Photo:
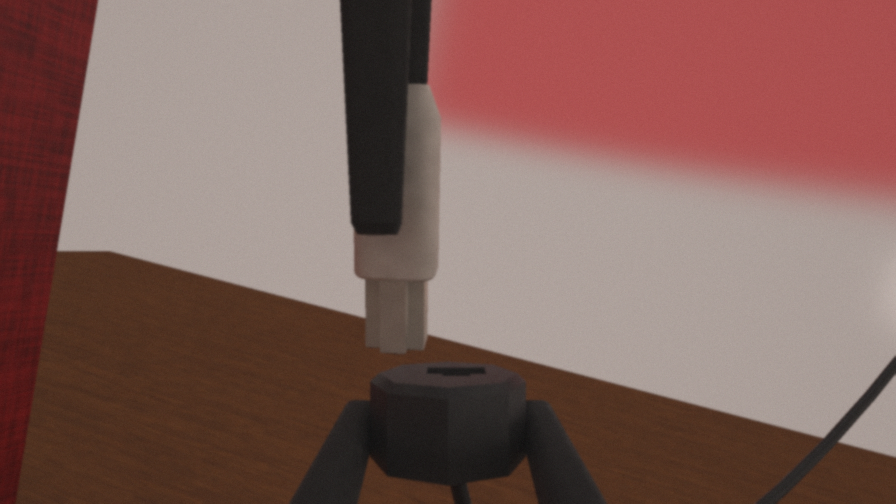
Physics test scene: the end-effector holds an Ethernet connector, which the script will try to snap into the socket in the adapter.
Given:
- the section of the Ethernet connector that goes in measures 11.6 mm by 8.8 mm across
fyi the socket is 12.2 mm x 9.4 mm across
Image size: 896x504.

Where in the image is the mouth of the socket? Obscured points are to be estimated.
(456, 370)
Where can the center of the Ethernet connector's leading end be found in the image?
(397, 342)
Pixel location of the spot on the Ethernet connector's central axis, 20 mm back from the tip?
(397, 247)
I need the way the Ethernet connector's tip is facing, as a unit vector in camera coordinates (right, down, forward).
[-0.02, 0.97, 0.25]
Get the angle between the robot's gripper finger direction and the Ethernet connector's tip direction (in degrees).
16 degrees
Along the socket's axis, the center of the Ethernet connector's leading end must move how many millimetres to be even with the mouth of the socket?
6.1 mm
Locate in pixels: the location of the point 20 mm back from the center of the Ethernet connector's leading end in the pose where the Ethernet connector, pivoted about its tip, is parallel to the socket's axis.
(397, 244)
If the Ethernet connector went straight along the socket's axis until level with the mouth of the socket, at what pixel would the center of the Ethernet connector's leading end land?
(397, 373)
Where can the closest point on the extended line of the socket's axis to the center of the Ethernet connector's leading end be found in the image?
(456, 341)
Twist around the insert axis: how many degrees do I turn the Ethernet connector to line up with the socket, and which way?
4°, counterclockwise
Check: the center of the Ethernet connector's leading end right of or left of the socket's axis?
left
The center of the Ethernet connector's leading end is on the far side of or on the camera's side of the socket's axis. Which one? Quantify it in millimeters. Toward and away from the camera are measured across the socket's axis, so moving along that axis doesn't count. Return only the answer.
camera's side, 2.2 mm
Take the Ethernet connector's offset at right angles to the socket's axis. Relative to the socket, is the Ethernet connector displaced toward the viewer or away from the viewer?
Toward the viewer
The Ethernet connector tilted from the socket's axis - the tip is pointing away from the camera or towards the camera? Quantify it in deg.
away, 16 degrees
